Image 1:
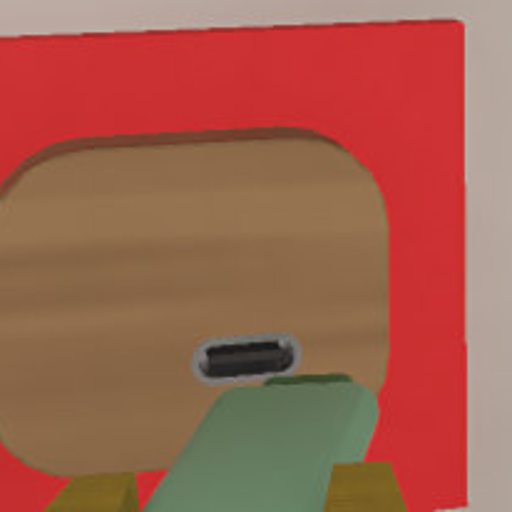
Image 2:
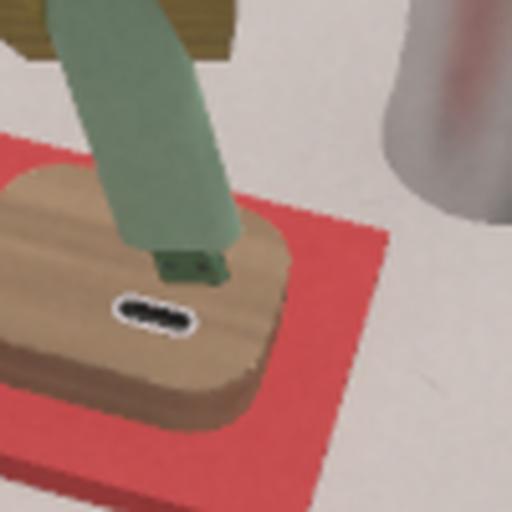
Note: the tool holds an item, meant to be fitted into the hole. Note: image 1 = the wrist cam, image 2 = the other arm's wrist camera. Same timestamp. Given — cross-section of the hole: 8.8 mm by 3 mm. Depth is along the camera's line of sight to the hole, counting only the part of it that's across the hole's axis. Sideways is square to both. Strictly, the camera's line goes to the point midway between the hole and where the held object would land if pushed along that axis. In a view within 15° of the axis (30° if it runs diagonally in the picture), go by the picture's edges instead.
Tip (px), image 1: (308, 388)
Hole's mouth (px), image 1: (247, 359)
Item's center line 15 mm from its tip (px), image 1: (280, 443)
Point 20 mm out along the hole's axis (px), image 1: (275, 419)
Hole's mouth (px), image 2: (154, 315)
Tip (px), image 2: (195, 278)
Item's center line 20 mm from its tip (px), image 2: (155, 152)
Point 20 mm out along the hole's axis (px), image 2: (166, 201)
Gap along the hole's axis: 9.3 mm
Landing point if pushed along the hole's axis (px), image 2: (189, 329)
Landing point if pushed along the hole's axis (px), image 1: (293, 362)
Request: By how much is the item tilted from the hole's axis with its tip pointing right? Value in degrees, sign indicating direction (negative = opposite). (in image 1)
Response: 16
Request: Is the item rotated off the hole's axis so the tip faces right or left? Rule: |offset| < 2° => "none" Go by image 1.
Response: Right
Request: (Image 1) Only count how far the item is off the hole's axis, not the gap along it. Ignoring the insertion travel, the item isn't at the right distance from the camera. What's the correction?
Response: Bring it closer to the camera.
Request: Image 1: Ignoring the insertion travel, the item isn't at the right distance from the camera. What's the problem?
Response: It's too far from the camera.
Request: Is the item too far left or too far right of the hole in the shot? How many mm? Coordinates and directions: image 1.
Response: Right, 3.6 mm
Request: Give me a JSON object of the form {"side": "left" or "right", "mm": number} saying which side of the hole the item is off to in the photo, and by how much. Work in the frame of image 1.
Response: {"side": "right", "mm": 3.6}
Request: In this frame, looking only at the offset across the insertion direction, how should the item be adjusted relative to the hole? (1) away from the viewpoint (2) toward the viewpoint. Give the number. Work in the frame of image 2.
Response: 1
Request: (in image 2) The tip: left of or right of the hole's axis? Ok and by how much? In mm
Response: 4.1 mm right
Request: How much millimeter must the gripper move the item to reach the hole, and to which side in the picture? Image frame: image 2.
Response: 4.1 mm to the left
